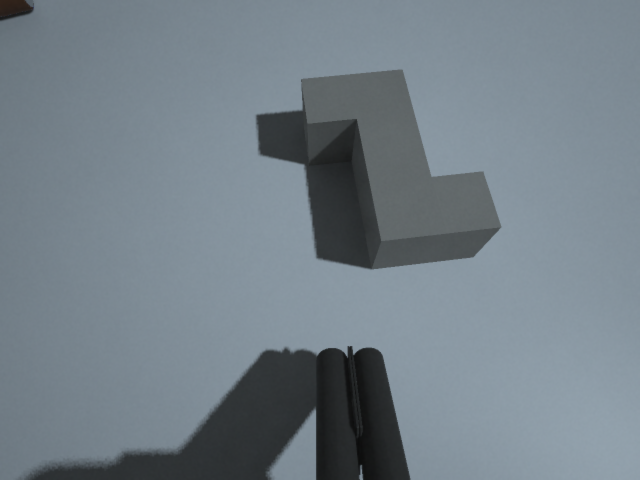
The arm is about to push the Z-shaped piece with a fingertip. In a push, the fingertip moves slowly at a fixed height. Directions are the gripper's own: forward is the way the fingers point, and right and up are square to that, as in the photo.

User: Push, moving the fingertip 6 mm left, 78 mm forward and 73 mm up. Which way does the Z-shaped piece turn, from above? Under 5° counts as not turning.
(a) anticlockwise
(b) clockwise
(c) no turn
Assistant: b

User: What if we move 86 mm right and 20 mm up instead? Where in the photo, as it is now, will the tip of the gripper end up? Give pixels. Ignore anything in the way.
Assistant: (627, 313)

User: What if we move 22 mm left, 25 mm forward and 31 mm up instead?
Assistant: (283, 250)

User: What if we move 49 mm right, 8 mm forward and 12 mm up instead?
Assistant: (495, 322)

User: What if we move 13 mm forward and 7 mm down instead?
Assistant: (345, 358)
